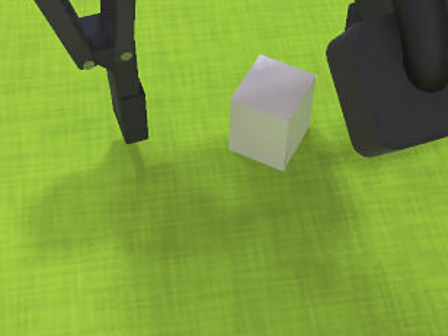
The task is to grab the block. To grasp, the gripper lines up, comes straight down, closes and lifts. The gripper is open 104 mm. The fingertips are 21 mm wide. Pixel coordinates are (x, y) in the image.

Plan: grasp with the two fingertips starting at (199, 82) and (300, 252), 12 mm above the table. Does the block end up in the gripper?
No
